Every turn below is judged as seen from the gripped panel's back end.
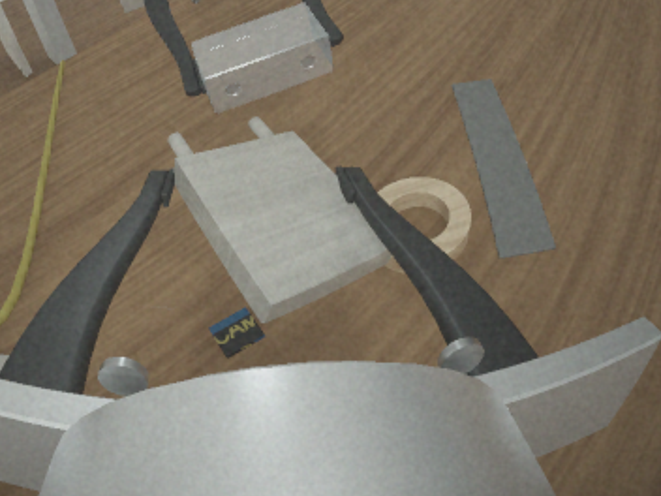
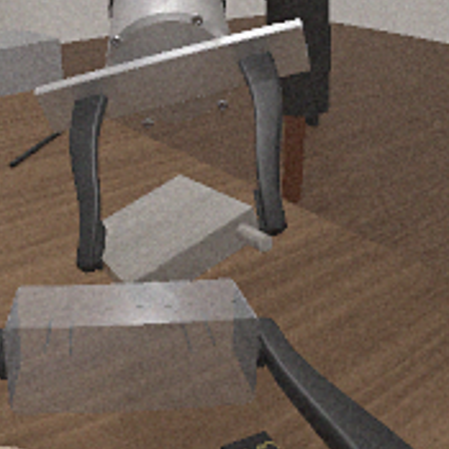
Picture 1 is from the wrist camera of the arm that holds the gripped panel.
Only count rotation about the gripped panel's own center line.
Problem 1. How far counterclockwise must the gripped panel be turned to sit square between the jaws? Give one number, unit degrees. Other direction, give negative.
10

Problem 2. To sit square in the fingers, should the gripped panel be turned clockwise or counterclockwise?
counterclockwise

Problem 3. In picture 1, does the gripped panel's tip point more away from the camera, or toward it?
away
